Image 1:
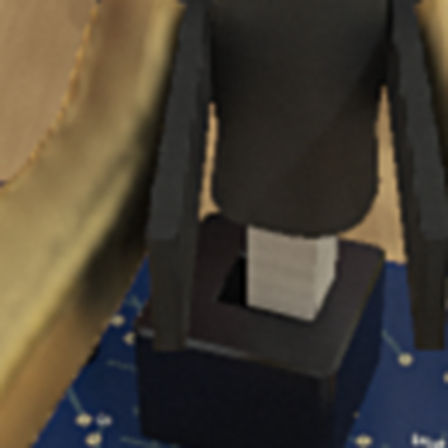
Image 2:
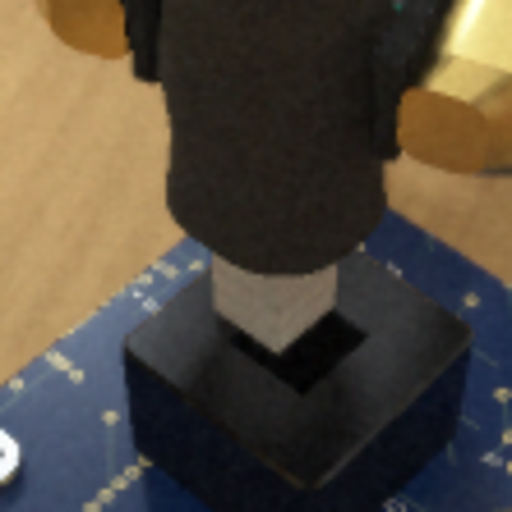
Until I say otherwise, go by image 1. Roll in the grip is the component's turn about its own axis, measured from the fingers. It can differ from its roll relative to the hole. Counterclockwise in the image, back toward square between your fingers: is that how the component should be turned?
Yes
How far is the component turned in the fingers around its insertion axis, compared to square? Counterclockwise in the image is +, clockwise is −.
-18.3°
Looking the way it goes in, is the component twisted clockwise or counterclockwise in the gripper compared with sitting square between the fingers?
It's twisted clockwise in the gripper.
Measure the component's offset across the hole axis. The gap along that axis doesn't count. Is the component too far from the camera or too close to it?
Too close to the camera, by 1 mm.
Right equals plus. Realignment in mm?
-3 mm
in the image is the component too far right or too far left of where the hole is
too far right
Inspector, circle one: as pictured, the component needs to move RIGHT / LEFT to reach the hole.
Left
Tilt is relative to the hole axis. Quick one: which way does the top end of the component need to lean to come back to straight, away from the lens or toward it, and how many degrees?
Away from the lens, 2.4°
